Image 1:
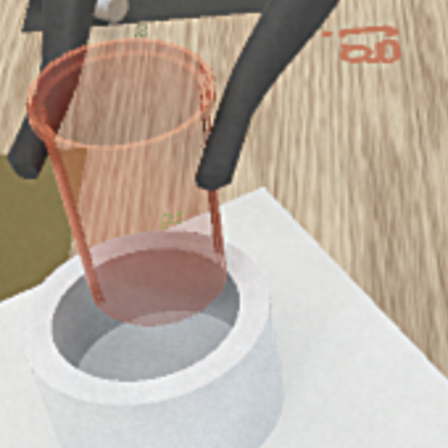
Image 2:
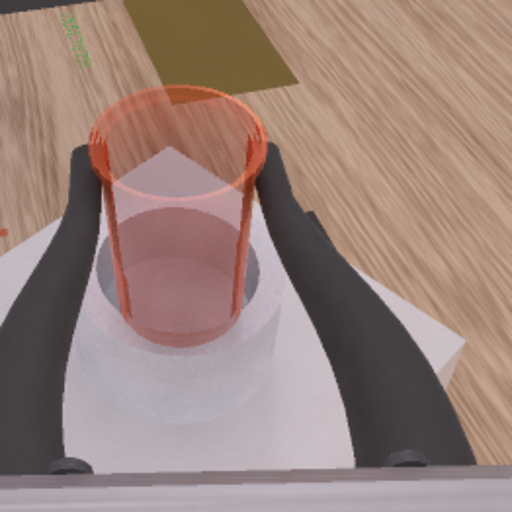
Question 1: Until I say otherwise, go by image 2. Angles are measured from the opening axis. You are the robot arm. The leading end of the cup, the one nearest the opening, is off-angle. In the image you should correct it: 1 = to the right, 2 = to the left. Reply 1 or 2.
2
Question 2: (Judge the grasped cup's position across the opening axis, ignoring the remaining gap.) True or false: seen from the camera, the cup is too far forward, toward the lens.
True
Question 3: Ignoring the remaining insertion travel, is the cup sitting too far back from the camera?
No.
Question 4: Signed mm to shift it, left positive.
1.0 mm
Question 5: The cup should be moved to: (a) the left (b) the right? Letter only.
a
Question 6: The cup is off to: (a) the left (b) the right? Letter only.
b
